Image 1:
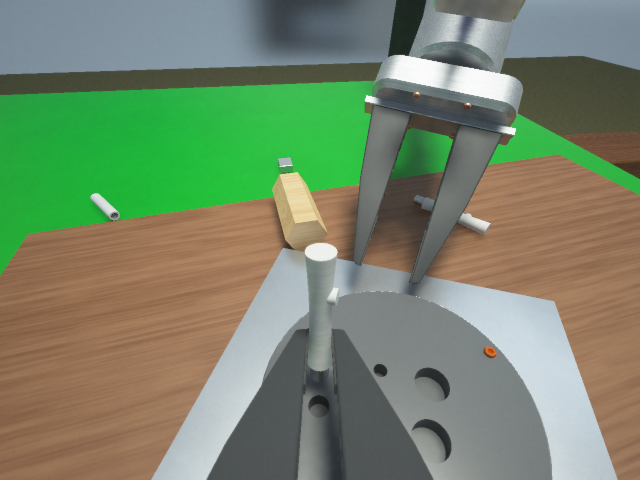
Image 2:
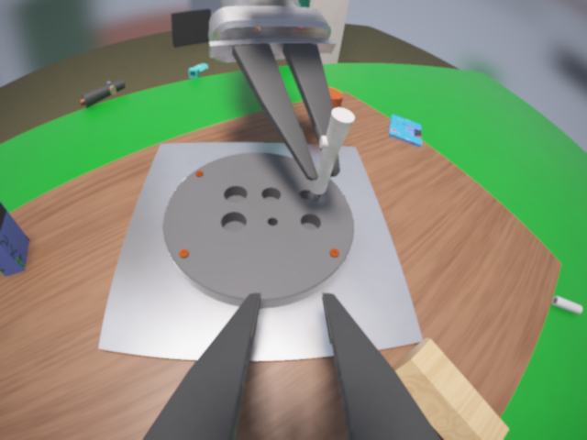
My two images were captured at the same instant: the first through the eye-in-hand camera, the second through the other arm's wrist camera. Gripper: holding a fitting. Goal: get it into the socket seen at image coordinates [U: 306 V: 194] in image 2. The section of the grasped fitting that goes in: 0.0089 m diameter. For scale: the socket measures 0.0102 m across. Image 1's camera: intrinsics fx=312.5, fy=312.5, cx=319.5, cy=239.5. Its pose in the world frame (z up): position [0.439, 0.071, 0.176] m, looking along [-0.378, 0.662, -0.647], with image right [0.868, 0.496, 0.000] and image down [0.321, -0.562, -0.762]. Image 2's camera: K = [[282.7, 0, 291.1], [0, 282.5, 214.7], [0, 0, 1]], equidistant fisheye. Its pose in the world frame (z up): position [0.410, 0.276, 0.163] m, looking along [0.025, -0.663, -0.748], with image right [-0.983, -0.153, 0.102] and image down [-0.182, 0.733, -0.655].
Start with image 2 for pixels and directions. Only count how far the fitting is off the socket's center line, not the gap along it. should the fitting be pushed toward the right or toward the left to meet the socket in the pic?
toward the left
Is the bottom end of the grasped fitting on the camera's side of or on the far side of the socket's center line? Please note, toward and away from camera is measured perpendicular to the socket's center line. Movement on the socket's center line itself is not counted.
camera's side
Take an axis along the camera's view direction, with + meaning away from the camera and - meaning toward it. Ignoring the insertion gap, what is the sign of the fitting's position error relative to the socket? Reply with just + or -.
-
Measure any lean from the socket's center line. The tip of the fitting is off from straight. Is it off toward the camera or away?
away
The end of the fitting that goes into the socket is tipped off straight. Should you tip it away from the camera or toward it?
toward
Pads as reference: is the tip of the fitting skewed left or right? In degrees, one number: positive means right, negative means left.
0
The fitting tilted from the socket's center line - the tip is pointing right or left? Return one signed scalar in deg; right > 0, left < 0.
-4
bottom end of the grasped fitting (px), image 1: [319, 373]
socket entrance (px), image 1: [318, 406]
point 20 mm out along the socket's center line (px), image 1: [318, 386]
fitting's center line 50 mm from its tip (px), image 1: [320, 295]
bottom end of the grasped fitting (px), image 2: [314, 196]
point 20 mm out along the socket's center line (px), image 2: [310, 174]
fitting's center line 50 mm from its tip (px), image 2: [332, 144]
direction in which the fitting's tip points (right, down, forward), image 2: [-0.15, 0.53, 0.84]
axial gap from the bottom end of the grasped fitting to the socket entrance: 9 mm
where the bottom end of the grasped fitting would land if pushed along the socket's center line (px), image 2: [311, 205]
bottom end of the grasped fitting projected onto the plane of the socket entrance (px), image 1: [319, 382]
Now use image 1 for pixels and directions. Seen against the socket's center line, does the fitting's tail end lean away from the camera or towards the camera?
away
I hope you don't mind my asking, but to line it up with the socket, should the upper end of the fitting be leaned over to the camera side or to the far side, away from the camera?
Camera side
